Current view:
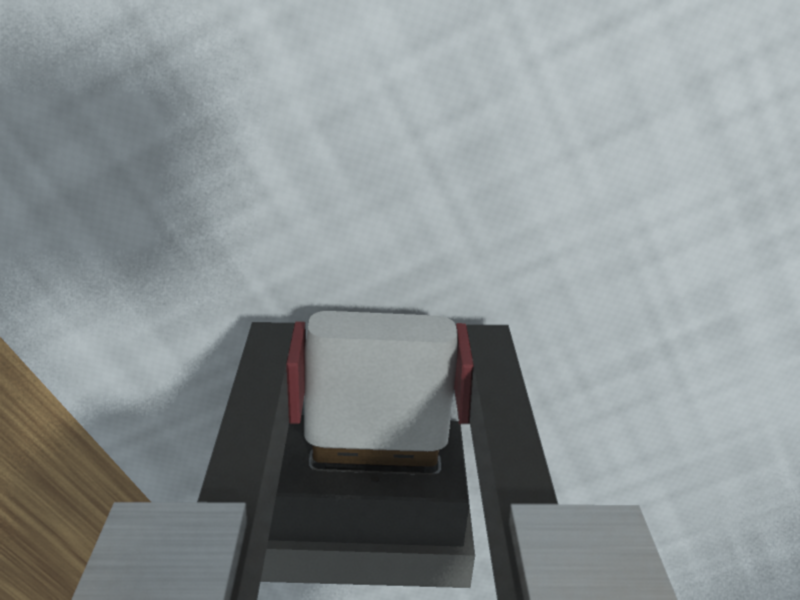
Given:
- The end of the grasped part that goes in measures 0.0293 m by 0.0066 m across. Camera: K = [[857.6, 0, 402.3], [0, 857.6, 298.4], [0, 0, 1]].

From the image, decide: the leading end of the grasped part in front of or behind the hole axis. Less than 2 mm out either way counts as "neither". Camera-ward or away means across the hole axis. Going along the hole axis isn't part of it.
neither
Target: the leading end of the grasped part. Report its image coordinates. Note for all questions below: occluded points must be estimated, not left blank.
(375, 455)
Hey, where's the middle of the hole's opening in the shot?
(375, 460)
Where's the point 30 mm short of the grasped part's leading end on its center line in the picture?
(381, 350)
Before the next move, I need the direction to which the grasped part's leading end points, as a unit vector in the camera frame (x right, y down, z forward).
[-0.06, 0.85, 0.52]
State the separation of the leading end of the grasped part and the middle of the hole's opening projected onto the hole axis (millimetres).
1.7 mm
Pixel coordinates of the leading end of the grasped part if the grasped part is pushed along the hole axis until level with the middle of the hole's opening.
(374, 460)
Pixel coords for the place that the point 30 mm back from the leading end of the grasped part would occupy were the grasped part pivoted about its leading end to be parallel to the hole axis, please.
(381, 350)
